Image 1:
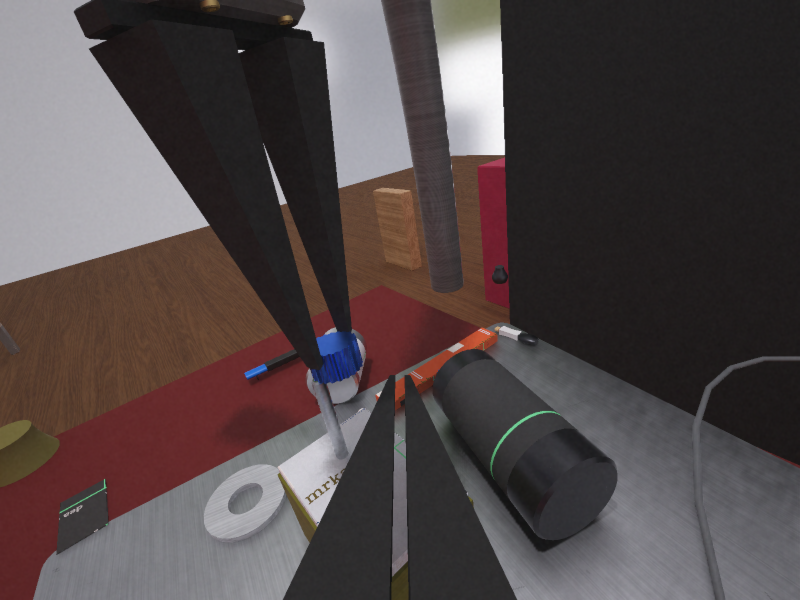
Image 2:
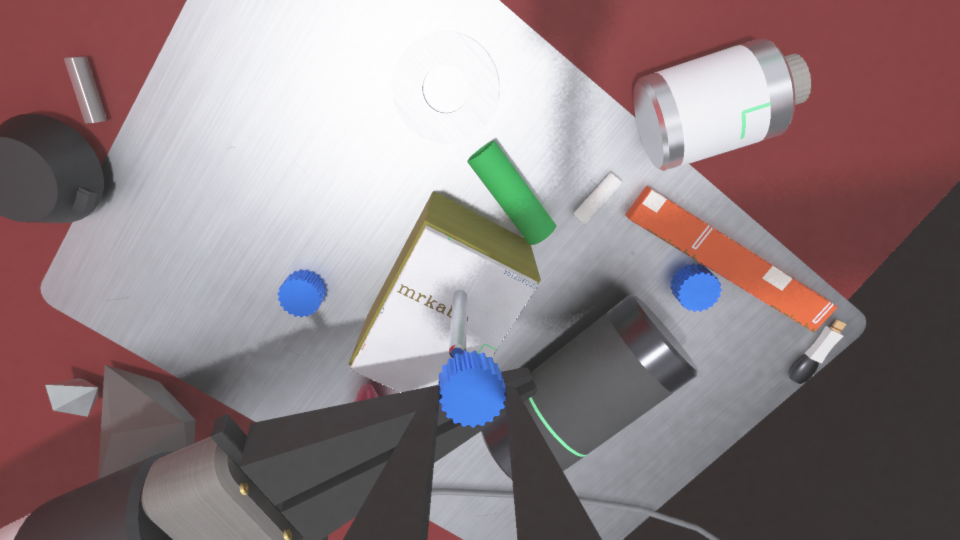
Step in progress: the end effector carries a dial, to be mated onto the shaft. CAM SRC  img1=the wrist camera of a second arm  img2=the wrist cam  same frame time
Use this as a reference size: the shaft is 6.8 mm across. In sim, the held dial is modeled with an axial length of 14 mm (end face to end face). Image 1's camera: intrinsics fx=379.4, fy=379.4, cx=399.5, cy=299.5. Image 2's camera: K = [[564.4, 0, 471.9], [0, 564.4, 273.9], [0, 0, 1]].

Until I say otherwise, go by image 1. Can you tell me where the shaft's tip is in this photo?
[317, 379]
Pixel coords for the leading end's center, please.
[338, 368]
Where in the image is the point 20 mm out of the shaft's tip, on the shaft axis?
[306, 344]
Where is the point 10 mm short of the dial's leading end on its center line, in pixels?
[332, 350]
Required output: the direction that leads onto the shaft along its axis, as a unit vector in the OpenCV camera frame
[0.16, 0.88, 0.45]
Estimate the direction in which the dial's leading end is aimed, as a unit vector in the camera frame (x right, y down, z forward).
[0.20, 0.92, 0.34]
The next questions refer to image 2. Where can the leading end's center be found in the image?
[469, 379]
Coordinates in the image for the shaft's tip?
[457, 353]
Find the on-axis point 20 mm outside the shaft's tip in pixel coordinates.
[456, 382]
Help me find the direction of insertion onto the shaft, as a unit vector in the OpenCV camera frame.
[0.00, -0.38, 0.92]
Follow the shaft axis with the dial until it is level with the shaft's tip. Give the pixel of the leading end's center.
[469, 374]
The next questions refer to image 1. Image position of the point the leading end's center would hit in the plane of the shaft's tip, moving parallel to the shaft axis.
[339, 374]
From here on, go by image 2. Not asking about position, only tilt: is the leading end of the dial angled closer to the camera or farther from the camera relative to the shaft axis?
Farther
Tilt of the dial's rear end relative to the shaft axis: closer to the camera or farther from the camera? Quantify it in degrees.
Closer, 5°
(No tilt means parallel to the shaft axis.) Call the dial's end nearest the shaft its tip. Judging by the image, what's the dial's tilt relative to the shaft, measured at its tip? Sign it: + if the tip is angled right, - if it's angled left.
-5°
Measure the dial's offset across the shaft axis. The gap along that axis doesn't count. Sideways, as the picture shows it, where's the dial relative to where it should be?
Too far right
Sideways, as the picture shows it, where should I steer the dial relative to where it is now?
Further left
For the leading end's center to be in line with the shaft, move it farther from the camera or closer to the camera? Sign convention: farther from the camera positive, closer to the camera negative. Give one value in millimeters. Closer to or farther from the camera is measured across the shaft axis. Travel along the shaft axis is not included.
-9
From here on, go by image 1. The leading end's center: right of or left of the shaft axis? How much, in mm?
Right, 10 mm
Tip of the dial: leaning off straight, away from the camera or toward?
Toward
